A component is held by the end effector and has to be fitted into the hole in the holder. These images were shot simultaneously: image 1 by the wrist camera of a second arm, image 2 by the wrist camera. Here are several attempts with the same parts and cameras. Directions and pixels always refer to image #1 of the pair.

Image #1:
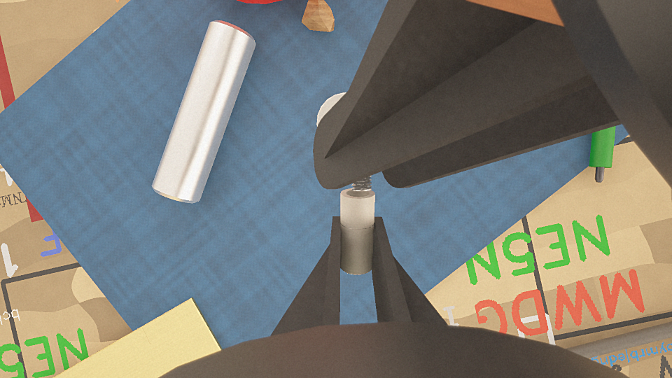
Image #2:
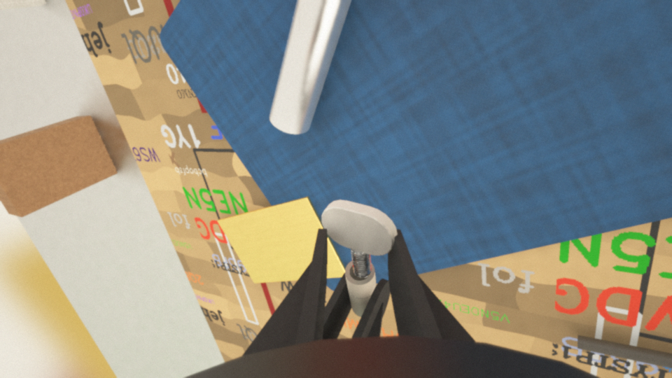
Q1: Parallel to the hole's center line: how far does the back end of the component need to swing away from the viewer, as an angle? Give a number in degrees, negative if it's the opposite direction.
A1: -8
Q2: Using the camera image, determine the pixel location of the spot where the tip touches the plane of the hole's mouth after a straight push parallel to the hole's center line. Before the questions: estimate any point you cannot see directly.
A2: [361, 193]

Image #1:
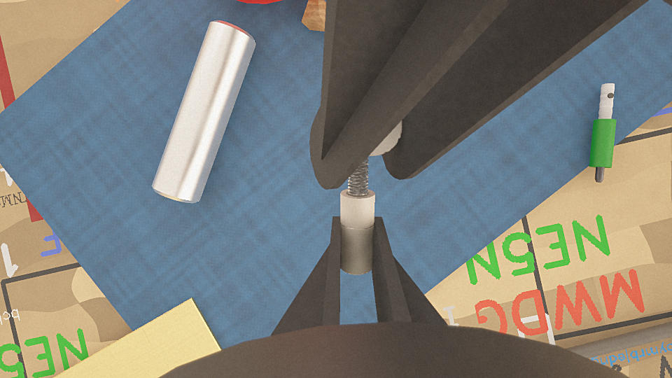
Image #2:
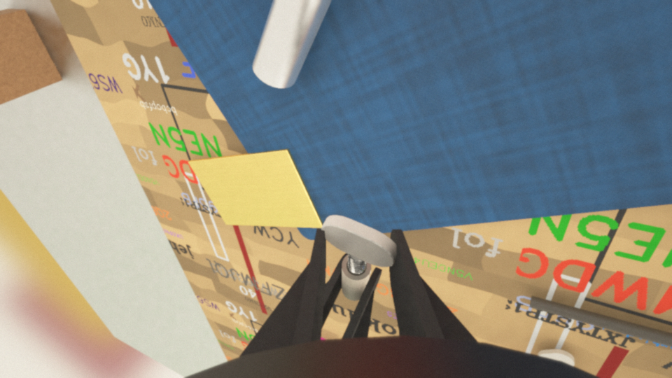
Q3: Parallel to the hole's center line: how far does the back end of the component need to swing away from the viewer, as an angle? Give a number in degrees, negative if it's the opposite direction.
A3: 0
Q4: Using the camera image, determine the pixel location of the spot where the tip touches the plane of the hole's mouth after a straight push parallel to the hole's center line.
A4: [357, 193]

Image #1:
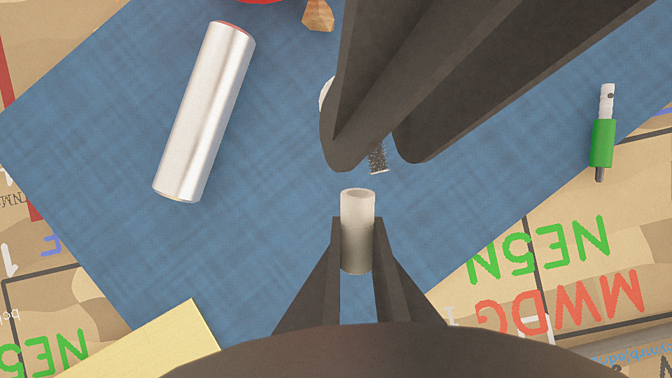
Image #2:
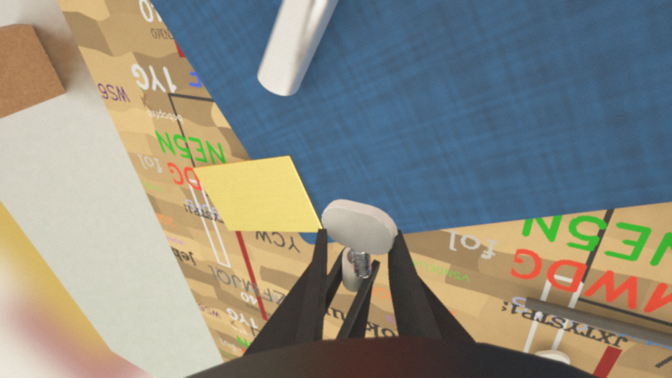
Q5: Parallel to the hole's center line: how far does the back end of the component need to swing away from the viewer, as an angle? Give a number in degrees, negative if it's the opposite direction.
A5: -14
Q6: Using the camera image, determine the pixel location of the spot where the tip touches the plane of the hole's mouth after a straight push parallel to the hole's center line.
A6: [378, 201]
